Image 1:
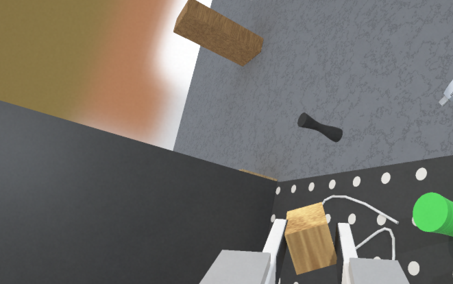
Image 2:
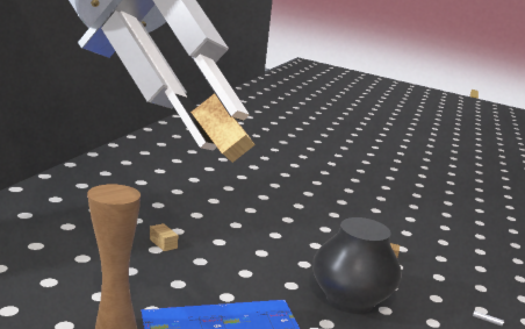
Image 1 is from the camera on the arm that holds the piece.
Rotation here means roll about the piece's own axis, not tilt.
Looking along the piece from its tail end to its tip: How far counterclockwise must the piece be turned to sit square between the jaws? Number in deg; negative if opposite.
-19
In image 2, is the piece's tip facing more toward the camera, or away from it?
Toward
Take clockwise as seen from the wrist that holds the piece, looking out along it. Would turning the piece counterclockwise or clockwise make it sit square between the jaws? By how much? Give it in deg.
Clockwise, 19 deg
